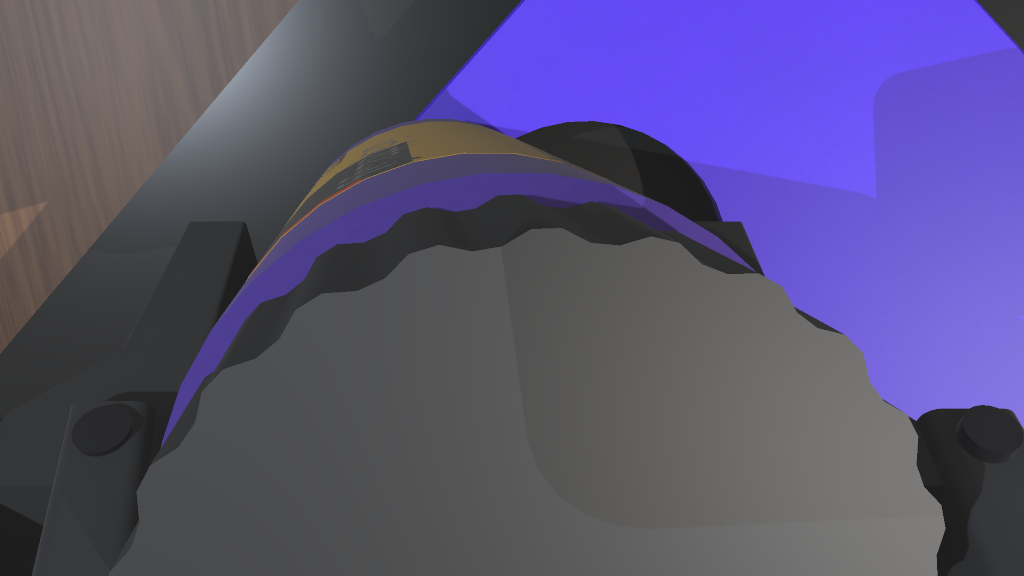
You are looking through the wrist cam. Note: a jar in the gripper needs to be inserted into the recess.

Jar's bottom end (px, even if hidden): [438, 261]
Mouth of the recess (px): [583, 269]
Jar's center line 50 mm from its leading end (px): [466, 360]
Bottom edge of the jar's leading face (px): [440, 383]

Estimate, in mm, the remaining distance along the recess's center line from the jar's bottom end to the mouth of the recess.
Can't tell exactly when looking along the axis: about 0 to 5 mm. A look from the side would settle it.
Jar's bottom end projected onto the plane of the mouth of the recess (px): [440, 258]
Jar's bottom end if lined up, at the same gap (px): [584, 272]

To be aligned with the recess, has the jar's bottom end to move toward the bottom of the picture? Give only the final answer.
Yes

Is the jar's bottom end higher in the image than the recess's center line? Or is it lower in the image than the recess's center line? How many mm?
Higher, 1.7 mm

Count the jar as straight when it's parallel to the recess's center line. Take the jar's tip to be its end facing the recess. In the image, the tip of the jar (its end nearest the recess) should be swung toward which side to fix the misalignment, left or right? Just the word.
right

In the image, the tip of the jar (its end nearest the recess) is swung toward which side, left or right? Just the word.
left
